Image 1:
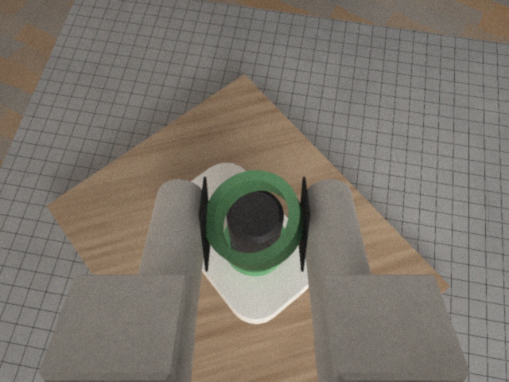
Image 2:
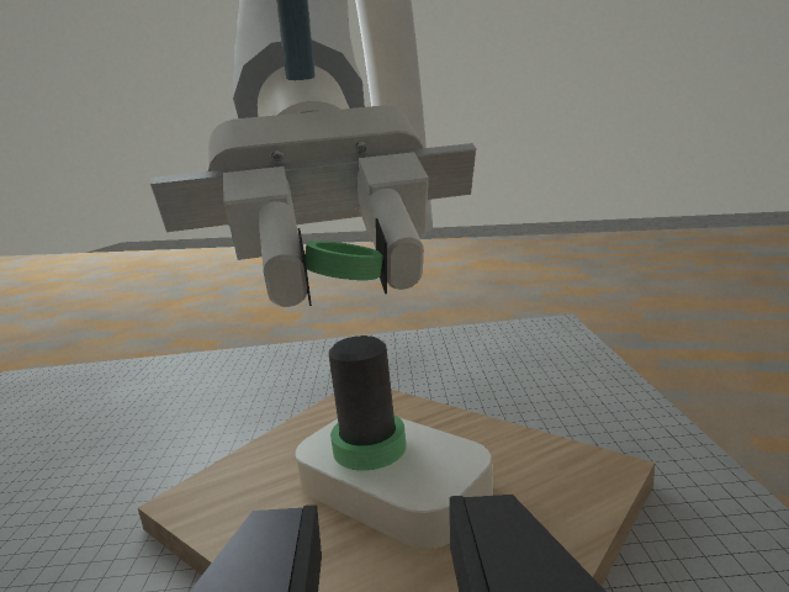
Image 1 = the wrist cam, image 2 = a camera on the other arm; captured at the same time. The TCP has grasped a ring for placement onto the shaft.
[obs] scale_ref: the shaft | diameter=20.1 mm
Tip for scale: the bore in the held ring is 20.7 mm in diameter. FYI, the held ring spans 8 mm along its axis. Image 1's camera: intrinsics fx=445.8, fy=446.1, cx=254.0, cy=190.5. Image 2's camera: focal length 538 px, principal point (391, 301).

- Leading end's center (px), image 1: (258, 224)
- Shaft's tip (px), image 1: (255, 213)
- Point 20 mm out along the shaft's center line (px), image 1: (255, 191)
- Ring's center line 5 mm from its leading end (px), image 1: (253, 218)
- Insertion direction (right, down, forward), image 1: [0.00, 0.38, 0.93]
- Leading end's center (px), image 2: (342, 270)
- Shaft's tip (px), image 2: (356, 344)
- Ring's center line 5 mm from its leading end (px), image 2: (344, 257)
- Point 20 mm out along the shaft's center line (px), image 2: (349, 288)
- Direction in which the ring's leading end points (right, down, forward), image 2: [-0.16, 0.96, 0.24]
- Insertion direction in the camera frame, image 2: [0.10, 0.95, 0.29]
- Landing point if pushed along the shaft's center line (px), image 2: (350, 333)
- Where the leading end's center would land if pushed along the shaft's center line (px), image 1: (257, 246)
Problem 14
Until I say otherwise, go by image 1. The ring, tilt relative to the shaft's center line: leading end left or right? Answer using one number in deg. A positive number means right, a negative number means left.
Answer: 15
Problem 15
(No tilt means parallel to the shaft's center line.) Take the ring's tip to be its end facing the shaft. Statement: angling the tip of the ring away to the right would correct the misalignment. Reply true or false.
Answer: false
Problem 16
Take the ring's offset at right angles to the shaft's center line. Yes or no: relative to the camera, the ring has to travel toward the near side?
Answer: No
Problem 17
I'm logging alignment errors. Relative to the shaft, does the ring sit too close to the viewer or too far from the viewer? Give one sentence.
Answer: It sits too close to the viewer.
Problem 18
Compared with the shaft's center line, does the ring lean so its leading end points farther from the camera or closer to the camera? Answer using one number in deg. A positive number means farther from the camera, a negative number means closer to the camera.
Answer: 0
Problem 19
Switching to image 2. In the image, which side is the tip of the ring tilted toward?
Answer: Left
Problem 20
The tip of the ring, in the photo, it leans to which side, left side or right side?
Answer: left
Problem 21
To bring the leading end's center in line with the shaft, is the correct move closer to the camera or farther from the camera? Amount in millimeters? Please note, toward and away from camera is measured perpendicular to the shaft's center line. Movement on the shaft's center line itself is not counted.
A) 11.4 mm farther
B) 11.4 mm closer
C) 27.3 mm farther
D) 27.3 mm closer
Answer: B
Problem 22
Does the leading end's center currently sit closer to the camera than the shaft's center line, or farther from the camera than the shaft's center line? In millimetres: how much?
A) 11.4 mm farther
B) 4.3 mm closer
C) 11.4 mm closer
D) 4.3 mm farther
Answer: A
